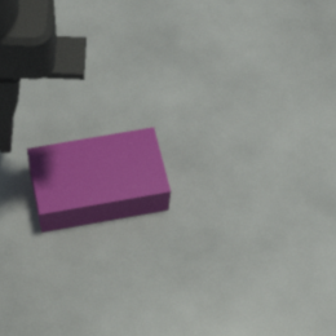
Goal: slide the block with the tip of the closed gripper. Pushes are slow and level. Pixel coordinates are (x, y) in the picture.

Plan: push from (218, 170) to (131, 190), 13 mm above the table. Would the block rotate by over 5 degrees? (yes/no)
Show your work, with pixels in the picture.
In the picture, it goes mostly left.
The center of mass is at (98, 179).
The push's line passes below the center of mass.
Pushing left, below the center of mass, turns it clockwise.
Answer: yes
